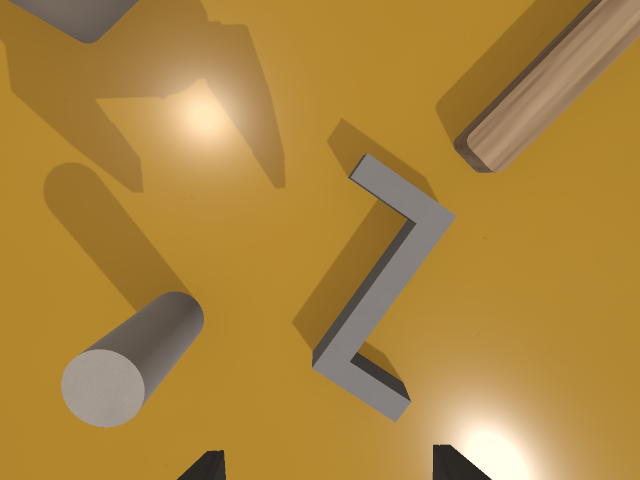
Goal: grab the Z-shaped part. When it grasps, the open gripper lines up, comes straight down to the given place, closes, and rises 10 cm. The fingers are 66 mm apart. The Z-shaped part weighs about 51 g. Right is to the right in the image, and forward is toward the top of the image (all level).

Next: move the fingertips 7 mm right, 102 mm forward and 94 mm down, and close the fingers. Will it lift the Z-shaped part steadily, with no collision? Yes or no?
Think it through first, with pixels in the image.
Open fingertips: (274, 162) and (403, 158)
Their height above the table: 12 mm
Way in: clear.
The fingers overlap it by 10 mm from their tips.
They meet a corner or a slope.
That's too steep for friction to hold.
Answer: No
